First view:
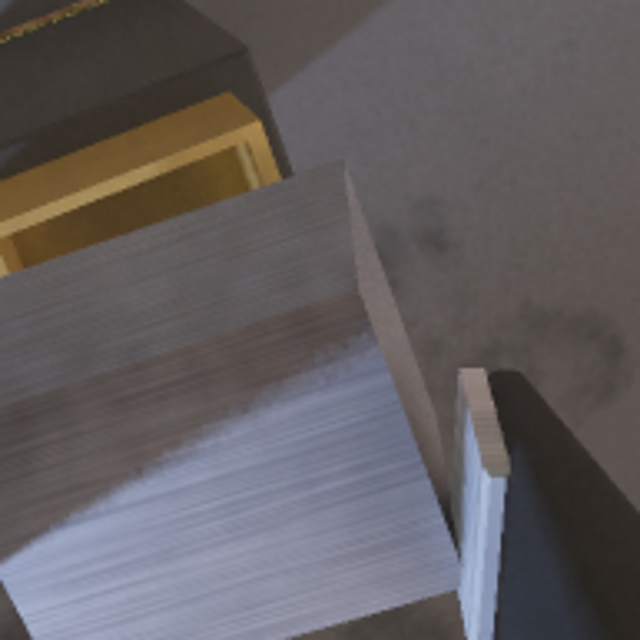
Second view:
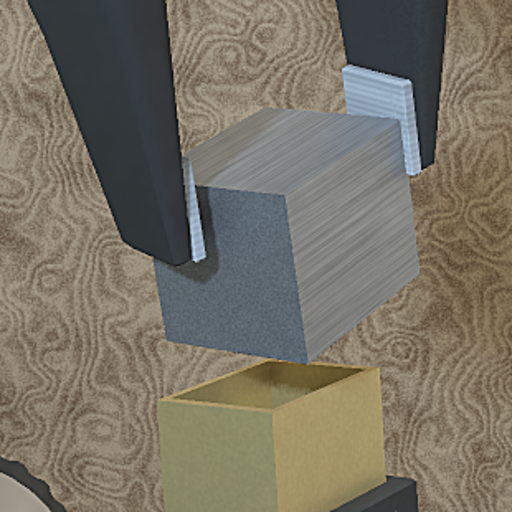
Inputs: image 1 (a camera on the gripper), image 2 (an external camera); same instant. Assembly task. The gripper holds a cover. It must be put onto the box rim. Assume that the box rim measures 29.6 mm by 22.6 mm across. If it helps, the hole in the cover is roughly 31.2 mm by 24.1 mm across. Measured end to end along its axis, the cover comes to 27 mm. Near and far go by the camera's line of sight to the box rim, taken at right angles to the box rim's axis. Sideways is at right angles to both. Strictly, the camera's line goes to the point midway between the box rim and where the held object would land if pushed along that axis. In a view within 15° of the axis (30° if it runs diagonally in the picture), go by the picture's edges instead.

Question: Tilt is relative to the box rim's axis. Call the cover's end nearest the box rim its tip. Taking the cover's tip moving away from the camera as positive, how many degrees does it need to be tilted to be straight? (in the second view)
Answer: -12.8°

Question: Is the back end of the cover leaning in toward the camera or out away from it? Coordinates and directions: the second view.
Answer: toward

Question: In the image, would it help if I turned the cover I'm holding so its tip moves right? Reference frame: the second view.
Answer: No

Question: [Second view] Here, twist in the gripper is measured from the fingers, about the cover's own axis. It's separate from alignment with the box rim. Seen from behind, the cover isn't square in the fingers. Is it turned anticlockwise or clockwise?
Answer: anticlockwise

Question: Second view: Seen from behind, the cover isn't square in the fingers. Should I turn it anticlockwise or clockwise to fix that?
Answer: clockwise

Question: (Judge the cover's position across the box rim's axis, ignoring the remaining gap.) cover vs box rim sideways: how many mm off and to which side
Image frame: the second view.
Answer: 4.9 mm, right

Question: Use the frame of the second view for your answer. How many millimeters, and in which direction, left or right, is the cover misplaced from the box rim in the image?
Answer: 4.9 mm, right
